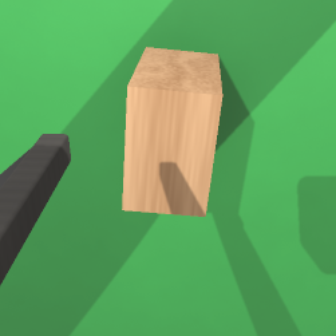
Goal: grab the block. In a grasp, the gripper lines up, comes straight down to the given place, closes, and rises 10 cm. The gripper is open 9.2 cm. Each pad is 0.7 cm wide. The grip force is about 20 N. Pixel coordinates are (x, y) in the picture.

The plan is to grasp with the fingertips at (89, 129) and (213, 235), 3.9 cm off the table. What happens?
It slips out as the fingers close.
